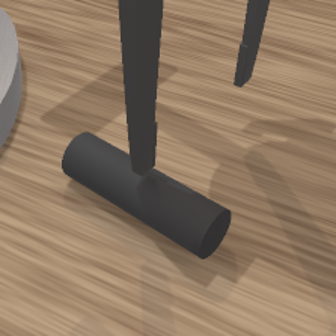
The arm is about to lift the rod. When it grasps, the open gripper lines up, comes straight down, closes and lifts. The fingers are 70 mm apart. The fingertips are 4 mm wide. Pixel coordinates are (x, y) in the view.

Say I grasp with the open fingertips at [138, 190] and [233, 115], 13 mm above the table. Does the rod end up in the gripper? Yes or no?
No
